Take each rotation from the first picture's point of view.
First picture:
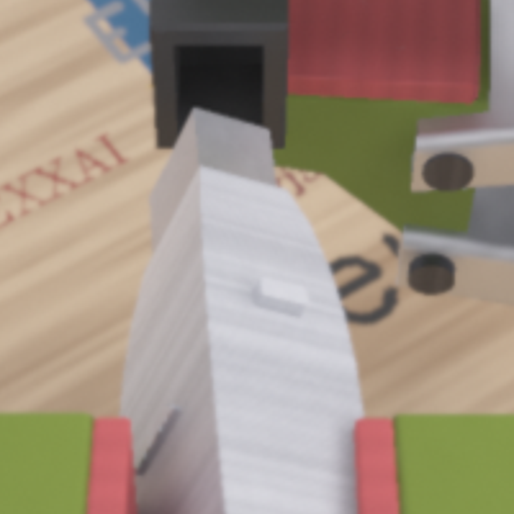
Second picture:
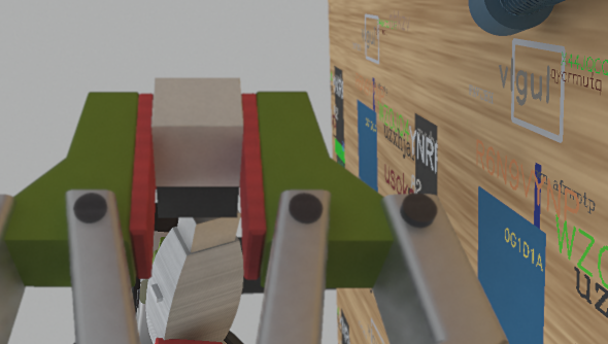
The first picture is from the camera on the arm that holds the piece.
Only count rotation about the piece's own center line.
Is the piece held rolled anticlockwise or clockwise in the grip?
Clockwise
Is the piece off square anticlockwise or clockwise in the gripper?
Clockwise
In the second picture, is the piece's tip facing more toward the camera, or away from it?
Toward
